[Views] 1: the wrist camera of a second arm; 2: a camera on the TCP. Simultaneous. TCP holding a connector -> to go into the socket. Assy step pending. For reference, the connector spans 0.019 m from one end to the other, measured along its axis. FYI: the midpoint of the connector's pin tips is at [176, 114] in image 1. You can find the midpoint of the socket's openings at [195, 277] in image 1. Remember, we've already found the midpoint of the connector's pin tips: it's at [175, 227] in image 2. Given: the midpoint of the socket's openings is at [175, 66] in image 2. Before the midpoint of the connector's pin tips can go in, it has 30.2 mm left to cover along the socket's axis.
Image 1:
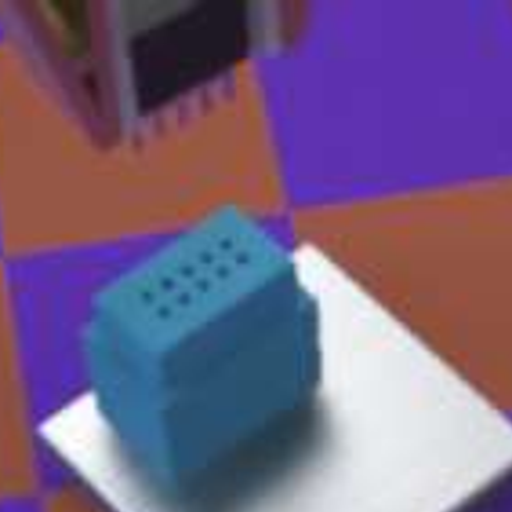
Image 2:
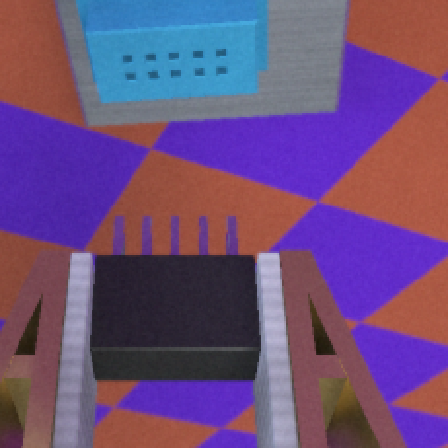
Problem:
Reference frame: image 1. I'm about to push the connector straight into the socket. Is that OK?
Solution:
Not yet. Roll the connector 5° counterclockwise, as seen from its tail end. Then slide it straight in.
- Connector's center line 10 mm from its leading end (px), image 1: [169, 53]
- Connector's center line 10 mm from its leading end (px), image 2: [175, 295]
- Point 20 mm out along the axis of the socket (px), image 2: [175, 166]
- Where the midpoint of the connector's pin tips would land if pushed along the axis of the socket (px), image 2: [175, 66]
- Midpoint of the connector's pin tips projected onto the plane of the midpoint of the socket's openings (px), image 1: [196, 277]
